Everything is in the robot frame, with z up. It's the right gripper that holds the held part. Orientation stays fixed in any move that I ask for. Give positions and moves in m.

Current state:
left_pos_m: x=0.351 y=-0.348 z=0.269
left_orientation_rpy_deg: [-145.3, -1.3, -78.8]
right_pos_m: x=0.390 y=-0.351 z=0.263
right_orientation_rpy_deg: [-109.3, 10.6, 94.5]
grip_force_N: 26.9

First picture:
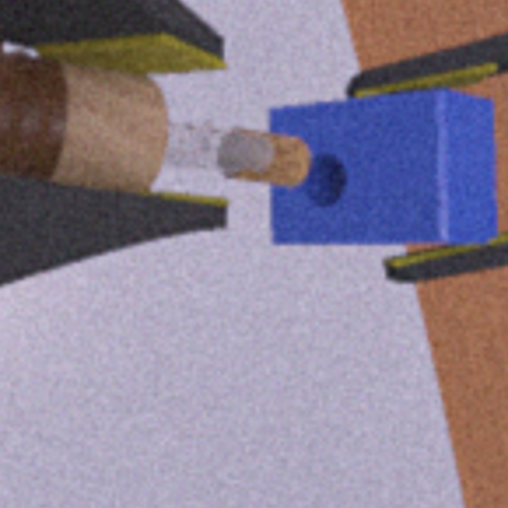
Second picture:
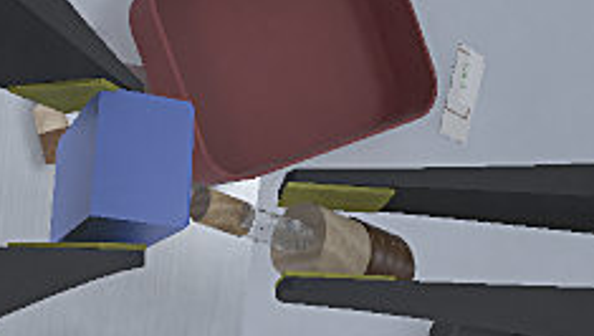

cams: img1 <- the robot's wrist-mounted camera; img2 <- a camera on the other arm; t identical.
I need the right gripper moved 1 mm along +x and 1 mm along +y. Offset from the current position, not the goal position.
x=0.001 y=0.001 z=0.000
